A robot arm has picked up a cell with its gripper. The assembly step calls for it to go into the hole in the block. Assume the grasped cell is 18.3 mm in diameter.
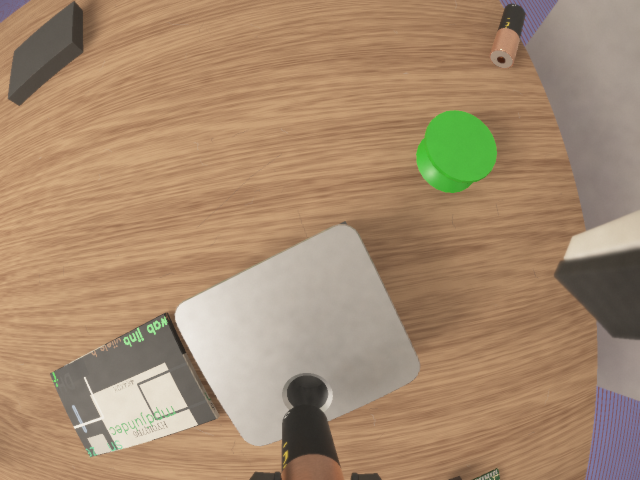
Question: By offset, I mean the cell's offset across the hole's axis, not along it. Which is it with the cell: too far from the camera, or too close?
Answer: Too far from the camera, 4.2 mm.

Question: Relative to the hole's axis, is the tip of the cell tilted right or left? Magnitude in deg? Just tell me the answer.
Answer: Left, 5°

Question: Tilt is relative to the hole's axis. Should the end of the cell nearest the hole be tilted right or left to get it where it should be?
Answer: right

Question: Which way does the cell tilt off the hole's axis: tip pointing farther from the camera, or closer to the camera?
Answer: Farther

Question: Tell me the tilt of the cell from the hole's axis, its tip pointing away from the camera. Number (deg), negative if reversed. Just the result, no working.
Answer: 3

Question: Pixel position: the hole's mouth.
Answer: (307, 395)

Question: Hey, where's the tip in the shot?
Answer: (305, 423)

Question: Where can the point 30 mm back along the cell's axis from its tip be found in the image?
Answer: (310, 464)

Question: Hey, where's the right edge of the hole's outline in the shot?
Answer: (328, 397)

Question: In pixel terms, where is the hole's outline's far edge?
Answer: (305, 413)

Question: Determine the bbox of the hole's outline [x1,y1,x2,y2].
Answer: [286, 376, 328, 413]

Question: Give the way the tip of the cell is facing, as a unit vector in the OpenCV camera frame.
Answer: [-0.10, 0.08, 0.99]

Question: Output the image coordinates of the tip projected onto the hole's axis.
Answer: (305, 415)

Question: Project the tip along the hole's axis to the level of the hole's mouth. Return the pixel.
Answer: (306, 403)

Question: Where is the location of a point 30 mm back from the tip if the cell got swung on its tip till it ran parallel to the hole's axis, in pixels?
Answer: (301, 467)
